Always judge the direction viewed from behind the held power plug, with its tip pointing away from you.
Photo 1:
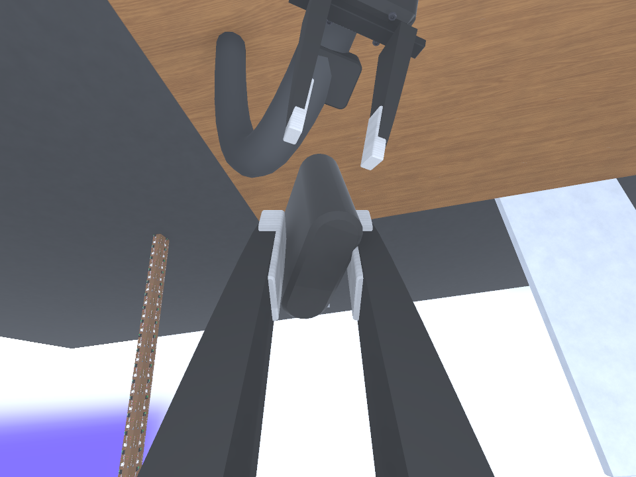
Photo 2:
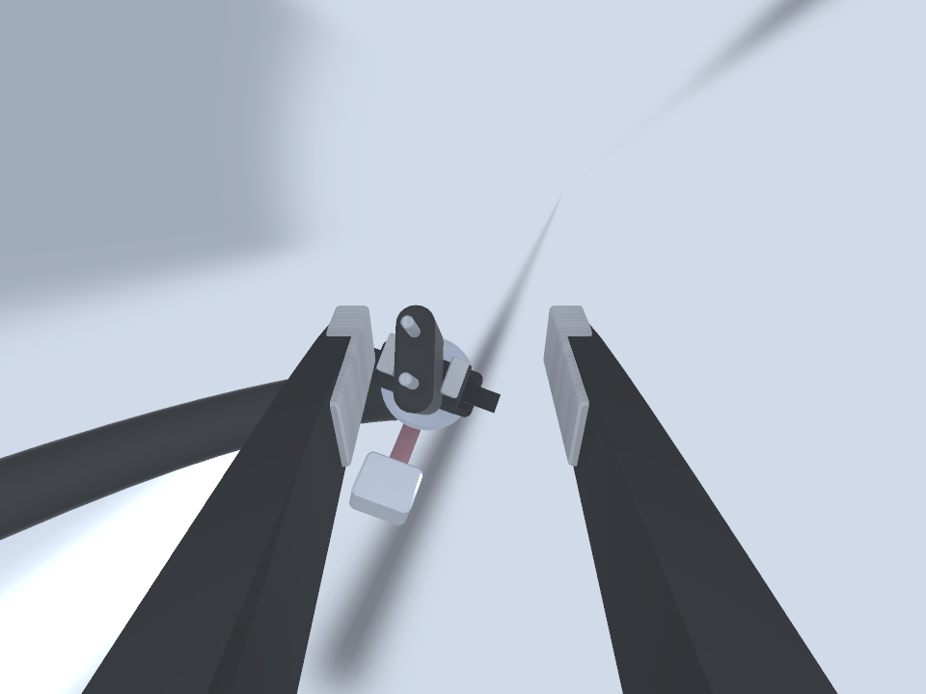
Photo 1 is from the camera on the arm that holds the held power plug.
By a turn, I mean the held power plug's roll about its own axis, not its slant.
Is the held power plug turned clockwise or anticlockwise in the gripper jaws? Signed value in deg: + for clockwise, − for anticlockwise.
19
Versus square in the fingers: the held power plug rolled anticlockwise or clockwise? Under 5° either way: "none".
Clockwise
